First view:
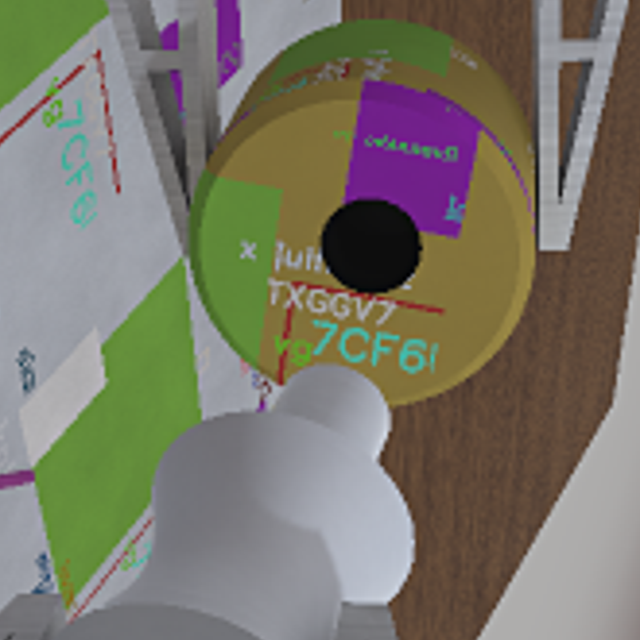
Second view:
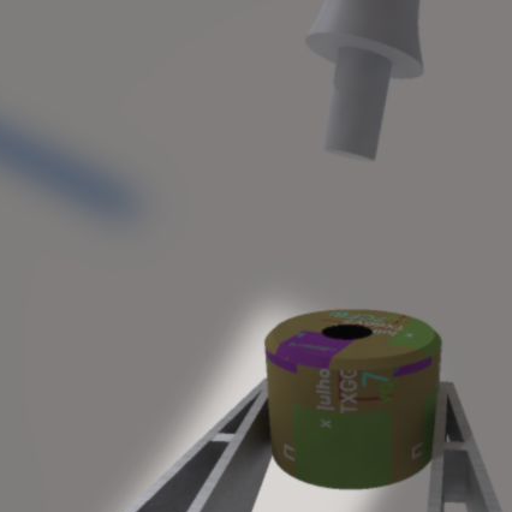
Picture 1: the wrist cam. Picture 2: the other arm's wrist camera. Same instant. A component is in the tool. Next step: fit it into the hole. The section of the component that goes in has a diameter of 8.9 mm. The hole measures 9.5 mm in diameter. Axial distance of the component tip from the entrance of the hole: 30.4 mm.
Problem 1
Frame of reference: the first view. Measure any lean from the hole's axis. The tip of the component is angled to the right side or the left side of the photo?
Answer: It is angled to the right side.
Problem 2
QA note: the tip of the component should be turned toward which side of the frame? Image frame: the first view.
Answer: Left
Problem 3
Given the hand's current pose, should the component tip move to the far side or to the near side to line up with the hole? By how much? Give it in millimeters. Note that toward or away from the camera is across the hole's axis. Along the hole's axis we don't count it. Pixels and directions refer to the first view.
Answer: Near side, 1.8 mm
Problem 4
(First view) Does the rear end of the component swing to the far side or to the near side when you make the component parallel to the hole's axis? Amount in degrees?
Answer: Near side, 9°
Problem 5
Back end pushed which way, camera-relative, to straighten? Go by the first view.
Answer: Toward the camera.
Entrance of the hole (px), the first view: (370,246)
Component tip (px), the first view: (335,410)
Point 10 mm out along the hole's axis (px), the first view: (360,287)
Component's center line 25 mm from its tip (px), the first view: (238,614)
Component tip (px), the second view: (348,155)
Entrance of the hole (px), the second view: (347,331)
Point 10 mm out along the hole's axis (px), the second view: (346,278)
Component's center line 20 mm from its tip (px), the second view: (371,23)
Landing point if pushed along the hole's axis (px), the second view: (349,328)
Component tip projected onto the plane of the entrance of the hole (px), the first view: (370,265)
